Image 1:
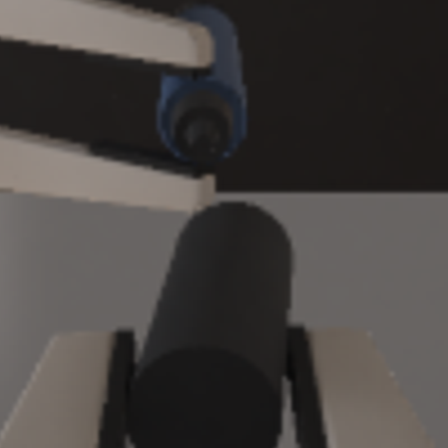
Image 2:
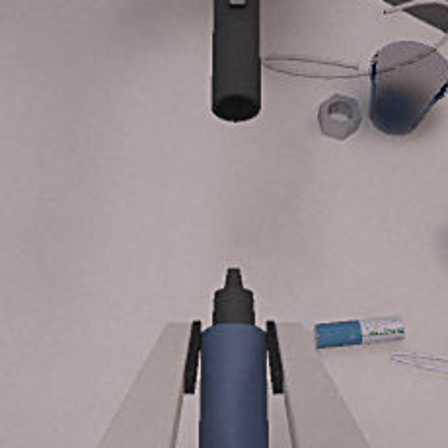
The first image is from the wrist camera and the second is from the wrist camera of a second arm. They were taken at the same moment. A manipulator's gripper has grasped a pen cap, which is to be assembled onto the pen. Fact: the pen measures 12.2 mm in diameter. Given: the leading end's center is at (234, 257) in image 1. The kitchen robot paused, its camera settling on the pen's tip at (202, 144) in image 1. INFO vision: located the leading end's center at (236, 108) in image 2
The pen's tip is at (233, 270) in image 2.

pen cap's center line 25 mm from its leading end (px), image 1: (221, 324)
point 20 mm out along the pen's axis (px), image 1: (202, 173)
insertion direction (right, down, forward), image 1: [-0.02, -0.30, 0.95]
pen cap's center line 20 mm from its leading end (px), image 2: (236, 59)
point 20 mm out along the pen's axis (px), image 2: (233, 208)
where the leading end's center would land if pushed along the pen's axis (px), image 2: (236, 276)
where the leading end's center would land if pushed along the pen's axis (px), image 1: (226, 148)
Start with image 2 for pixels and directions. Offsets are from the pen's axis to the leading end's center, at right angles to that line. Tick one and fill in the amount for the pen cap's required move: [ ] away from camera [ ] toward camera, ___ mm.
Toward camera, 4 mm
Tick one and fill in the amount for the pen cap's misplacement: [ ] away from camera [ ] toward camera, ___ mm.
Away from camera, 4 mm
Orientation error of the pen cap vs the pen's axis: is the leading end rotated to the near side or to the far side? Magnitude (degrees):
5° to the far side
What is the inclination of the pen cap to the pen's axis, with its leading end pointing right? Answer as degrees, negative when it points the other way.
0
